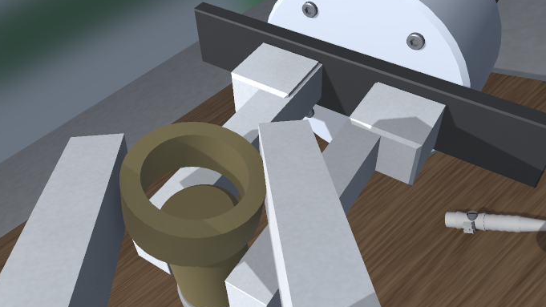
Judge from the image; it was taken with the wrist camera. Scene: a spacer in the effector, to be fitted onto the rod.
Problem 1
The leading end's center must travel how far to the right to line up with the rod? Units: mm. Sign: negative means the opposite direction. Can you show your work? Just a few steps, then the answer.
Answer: Leading end at (193, 205), rod at (197, 215)
Gap along the axis ≈ 4.2 mm
Pushed straight on, it lands at (196, 217)
Its miss has a component of 1.5 px to the left
Scale that way ≈ 4.93 px/mm
Offset = 1.5 / 4.93 = 0.3 mm
Final answer: 0.3

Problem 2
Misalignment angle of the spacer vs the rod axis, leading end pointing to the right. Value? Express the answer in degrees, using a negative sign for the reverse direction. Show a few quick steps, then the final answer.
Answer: Leading end at (193, 205)
10 mm back along its center line: (195, 174)
If it were straight, that would be at (184, 174)
The difference has a component of 11.1 px to the right
At about 5.46 px/mm, that's 11.1 / 5.46 = 2.0 mm
Its rear end leans asin(2.0 / 10) = 12° that way, so its leading end points to the left
Final answer: -12
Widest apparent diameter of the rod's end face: 75 px
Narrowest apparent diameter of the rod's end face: 60 px
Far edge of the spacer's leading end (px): (179, 154)
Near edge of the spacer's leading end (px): (210, 265)
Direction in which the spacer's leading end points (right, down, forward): [-0.16, 0.68, 0.71]
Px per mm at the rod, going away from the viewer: 3.9
